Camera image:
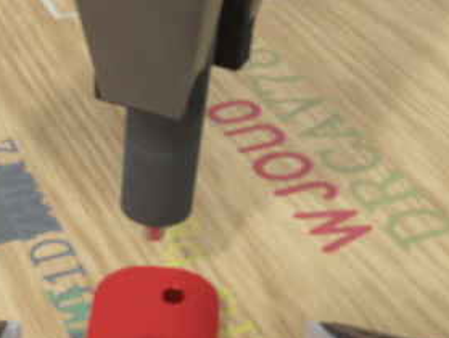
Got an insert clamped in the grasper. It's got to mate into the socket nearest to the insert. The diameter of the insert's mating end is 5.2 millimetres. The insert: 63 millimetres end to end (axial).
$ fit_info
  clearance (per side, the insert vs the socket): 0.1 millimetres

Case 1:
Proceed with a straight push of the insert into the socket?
Not yet. Swing the insert's rear end 2° left, pivoting on its bottom. Move the insert 5.3 mm right. Then guide it straight in.

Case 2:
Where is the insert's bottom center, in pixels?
(153, 234)

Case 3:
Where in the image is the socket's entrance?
(173, 295)

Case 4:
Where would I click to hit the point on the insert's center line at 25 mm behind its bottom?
(163, 130)

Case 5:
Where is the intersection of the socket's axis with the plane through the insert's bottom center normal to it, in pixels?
(177, 235)

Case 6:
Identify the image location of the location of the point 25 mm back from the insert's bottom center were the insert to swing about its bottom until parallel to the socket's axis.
(158, 131)

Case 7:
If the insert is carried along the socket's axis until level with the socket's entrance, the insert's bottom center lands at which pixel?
(150, 294)
